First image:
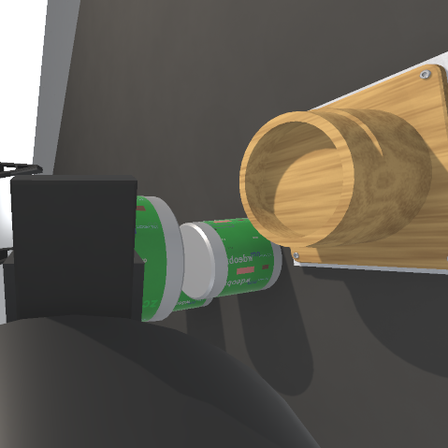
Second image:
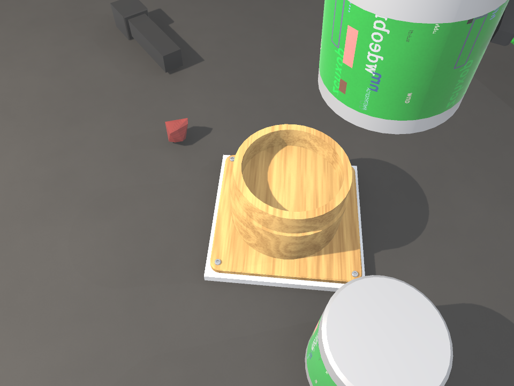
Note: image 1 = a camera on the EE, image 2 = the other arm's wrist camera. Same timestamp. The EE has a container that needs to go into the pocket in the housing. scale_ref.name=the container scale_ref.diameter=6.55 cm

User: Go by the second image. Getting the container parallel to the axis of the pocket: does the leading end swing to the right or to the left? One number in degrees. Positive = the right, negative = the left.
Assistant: -5
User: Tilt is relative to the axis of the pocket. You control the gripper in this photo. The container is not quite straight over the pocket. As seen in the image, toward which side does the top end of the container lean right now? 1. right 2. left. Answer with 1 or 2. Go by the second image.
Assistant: 2
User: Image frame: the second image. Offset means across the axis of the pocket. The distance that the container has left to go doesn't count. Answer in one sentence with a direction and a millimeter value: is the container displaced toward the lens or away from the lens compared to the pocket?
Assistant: It is displaced 3.3 mm toward the lens.
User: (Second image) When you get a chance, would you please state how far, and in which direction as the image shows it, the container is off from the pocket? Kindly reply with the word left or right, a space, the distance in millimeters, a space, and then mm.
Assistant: right 37.8 mm
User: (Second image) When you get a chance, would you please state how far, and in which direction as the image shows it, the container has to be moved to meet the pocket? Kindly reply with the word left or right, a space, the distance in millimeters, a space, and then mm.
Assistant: left 37.8 mm
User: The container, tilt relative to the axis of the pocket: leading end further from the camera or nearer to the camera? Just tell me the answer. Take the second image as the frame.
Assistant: further
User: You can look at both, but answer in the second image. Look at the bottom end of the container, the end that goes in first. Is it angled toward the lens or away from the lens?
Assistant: away
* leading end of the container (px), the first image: (154, 257)
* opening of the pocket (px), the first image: (286, 181)
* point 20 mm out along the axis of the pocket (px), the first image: (258, 182)
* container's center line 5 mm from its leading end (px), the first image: (145, 257)
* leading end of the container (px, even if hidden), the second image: (387, 84)
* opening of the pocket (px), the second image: (292, 167)
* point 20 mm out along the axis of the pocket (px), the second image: (296, 147)
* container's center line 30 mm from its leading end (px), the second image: (402, 28)
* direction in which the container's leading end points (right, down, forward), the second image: [0.05, 0.56, 0.82]
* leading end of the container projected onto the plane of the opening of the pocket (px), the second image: (349, 186)
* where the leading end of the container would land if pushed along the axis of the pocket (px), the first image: (278, 243)
